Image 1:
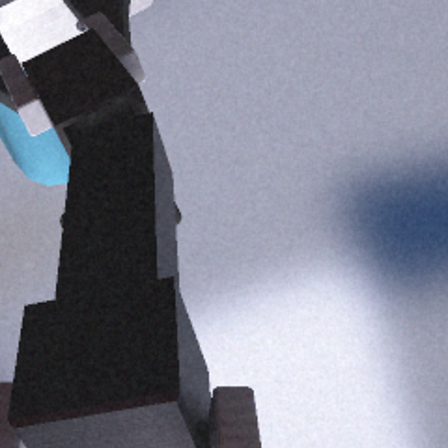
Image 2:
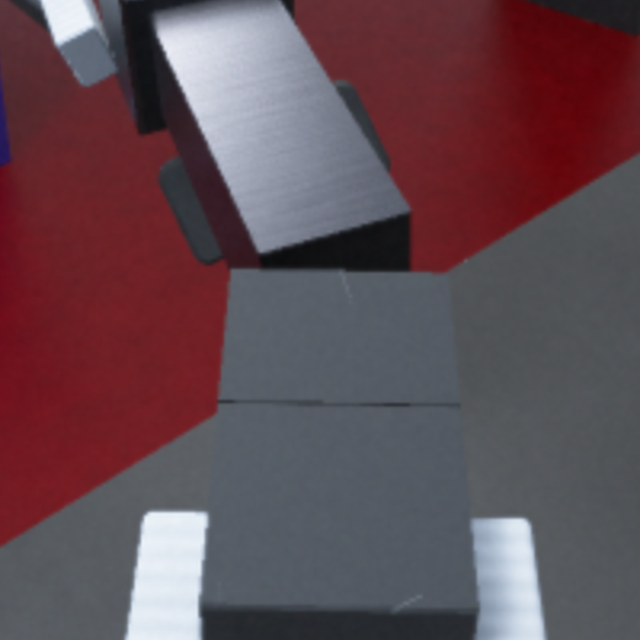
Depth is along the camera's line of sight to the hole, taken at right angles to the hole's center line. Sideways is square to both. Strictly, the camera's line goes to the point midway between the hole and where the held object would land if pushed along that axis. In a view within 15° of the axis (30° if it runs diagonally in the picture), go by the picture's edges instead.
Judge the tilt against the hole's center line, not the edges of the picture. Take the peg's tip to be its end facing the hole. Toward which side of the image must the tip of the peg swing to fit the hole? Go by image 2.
Left
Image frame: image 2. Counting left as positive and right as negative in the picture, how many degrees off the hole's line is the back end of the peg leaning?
21°
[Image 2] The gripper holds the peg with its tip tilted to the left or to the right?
The tip is tilted to the right.
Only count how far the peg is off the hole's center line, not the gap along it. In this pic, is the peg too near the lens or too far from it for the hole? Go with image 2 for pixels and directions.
Too far
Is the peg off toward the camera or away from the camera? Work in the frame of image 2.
away from the camera
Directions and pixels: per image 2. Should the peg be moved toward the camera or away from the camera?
toward the camera
